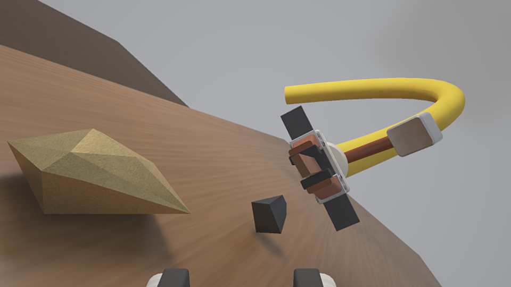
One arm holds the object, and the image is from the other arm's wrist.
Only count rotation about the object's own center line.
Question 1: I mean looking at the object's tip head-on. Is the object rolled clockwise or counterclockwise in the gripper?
counterclockwise

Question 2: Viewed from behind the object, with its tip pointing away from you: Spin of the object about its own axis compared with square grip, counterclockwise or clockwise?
clockwise
